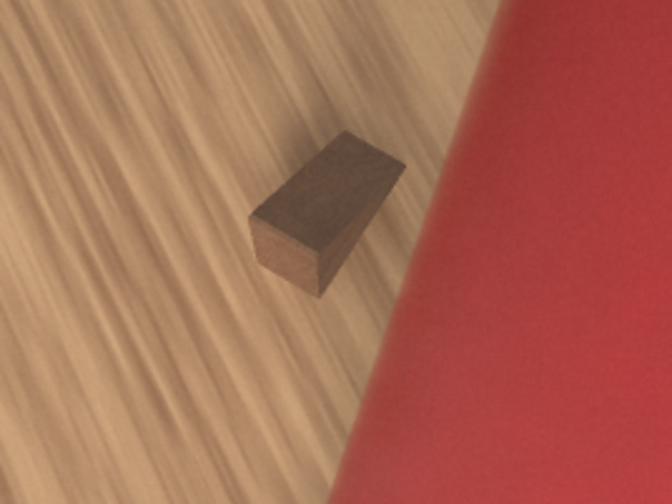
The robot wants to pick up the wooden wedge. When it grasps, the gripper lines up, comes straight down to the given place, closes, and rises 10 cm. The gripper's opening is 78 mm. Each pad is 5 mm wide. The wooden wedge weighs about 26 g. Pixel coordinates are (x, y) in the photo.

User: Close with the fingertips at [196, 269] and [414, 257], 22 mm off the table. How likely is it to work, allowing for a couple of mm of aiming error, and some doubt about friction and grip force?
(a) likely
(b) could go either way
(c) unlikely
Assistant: c
